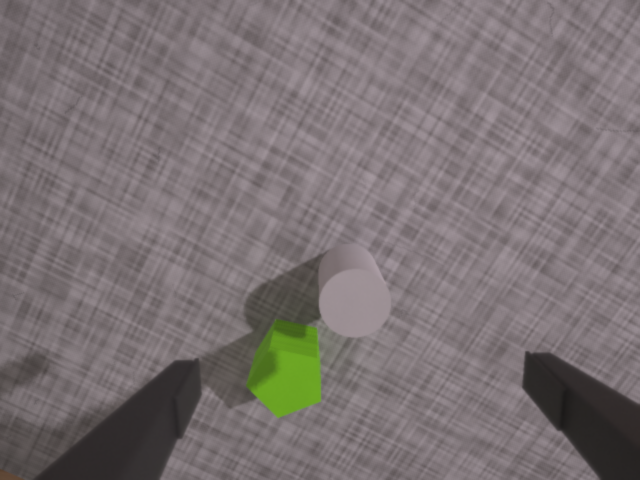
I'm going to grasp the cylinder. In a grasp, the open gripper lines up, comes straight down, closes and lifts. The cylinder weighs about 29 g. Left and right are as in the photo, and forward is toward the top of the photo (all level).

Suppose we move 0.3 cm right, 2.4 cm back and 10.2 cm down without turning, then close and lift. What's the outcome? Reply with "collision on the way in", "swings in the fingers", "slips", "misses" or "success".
slips

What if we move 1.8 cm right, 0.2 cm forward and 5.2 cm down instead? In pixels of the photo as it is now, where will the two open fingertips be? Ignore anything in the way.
(288, 297) and (511, 292)
